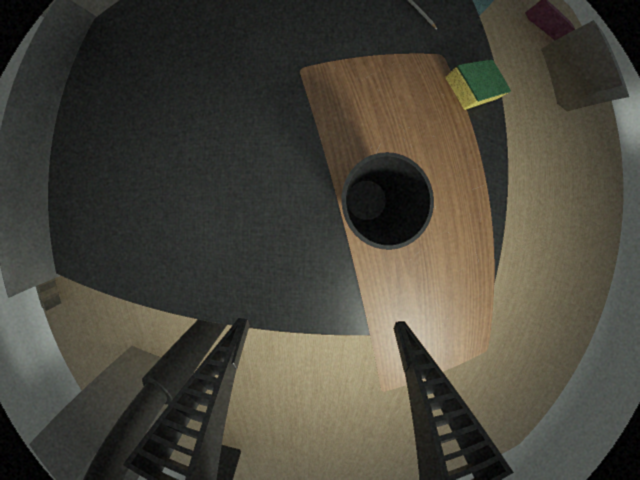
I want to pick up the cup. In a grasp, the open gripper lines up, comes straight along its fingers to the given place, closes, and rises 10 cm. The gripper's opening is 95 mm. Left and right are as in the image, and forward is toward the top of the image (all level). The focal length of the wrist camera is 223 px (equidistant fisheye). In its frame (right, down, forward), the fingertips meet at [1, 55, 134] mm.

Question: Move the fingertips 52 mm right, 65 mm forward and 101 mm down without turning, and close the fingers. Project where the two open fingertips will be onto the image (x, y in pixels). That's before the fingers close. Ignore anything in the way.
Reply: [326, 211] and [416, 214]

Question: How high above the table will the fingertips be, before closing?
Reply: 46 mm

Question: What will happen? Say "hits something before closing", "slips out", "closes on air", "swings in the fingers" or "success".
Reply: success

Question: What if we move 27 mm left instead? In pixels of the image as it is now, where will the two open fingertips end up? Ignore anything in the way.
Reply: [212, 318] and [353, 327]

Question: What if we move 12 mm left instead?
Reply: [232, 320] and [377, 325]
